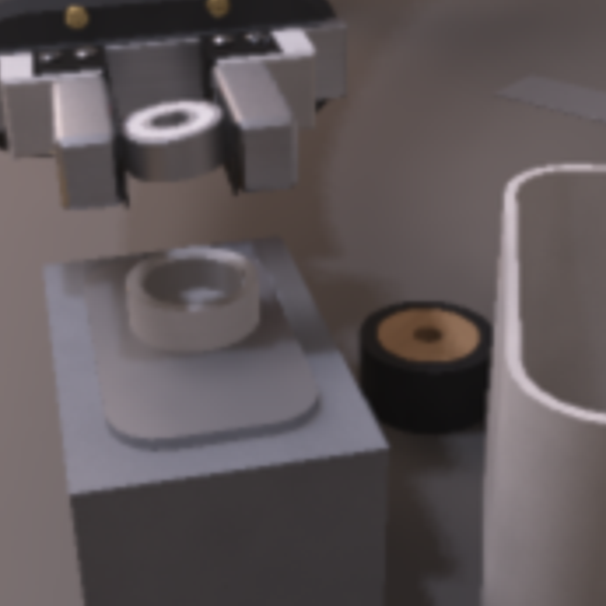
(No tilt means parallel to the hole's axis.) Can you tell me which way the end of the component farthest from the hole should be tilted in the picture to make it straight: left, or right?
Right

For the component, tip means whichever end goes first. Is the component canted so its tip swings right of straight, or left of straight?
Right

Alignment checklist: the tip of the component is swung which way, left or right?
right

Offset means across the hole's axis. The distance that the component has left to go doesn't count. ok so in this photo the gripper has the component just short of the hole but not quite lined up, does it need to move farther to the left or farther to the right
farther to the right
